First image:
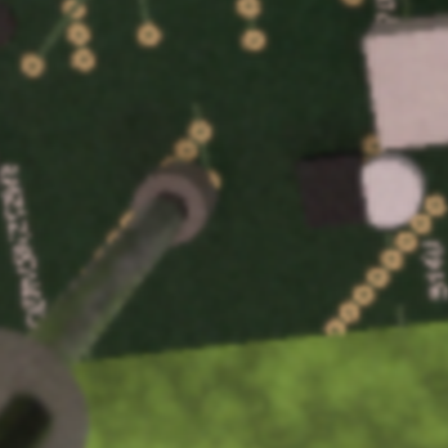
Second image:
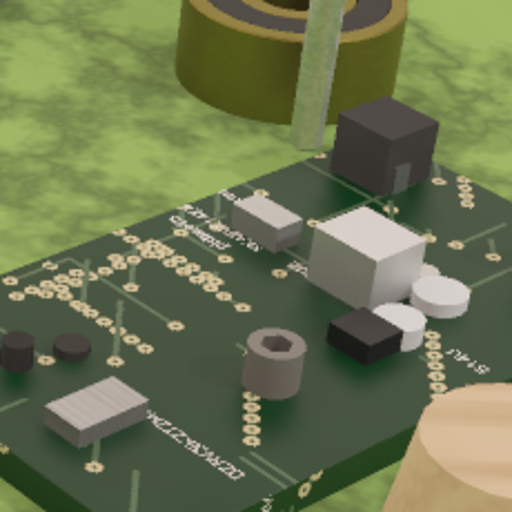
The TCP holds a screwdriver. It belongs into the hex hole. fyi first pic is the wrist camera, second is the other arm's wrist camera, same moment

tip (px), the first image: (162, 217)
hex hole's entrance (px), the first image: (168, 209)
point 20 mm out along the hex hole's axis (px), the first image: (117, 271)
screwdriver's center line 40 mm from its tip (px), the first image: (23, 383)
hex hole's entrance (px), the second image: (276, 343)
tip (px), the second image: (305, 145)
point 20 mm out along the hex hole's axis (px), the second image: (301, 192)
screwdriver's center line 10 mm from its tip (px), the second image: (317, 63)
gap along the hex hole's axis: 22.2 mm
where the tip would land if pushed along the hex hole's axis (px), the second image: (278, 312)
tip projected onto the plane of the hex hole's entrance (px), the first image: (214, 154)

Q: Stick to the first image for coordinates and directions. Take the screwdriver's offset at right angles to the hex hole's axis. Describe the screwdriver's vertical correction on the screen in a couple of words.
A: Move it down

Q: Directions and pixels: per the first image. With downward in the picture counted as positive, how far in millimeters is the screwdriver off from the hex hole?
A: -5.5 mm

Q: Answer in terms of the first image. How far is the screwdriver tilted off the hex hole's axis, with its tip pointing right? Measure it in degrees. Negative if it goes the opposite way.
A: 0.0

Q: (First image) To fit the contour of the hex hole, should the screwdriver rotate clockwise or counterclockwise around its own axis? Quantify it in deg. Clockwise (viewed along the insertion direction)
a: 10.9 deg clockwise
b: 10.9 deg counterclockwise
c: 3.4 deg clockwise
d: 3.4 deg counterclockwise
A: b
